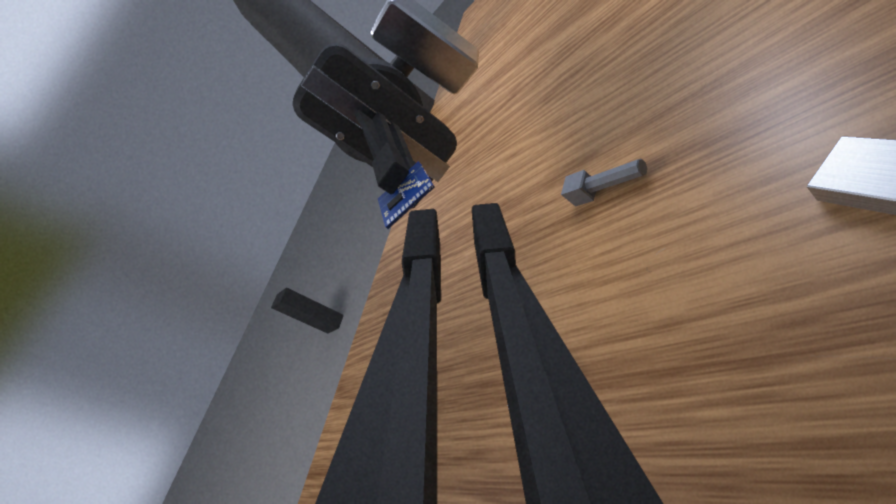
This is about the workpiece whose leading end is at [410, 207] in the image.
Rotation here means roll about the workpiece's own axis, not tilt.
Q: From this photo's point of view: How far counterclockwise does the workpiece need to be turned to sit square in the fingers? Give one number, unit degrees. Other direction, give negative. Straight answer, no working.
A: 11
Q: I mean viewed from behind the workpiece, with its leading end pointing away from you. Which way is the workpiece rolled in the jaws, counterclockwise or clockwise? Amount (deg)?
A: 11° counterclockwise
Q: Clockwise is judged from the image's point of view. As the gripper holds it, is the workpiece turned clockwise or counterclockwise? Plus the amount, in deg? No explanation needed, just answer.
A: 11° clockwise
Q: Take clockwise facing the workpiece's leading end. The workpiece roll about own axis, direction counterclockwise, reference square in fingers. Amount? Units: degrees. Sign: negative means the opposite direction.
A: -11
